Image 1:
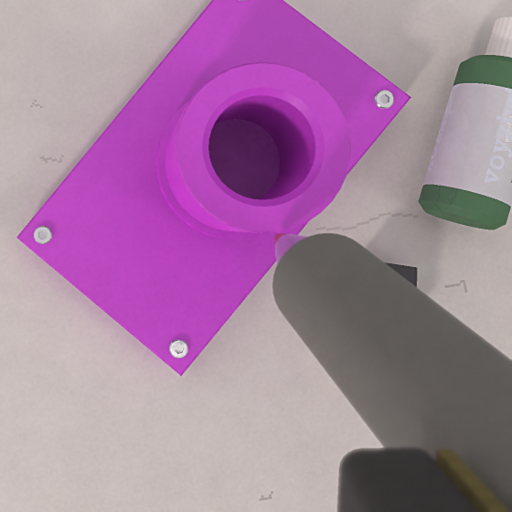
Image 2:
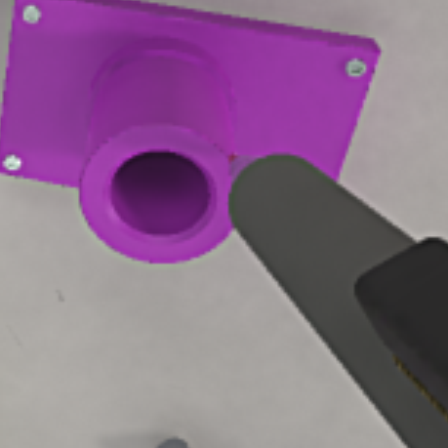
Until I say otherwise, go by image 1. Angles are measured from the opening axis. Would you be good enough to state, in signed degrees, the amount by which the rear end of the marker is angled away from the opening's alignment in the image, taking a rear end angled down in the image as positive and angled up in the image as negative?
+16°
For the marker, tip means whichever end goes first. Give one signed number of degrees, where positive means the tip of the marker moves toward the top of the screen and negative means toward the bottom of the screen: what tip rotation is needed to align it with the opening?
-16
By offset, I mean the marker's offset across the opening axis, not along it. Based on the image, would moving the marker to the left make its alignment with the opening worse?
No
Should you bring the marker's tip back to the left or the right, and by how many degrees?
The right, 5°
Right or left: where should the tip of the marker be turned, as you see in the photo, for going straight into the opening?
right
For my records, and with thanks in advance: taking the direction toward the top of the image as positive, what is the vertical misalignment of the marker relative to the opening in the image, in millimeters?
-19 mm
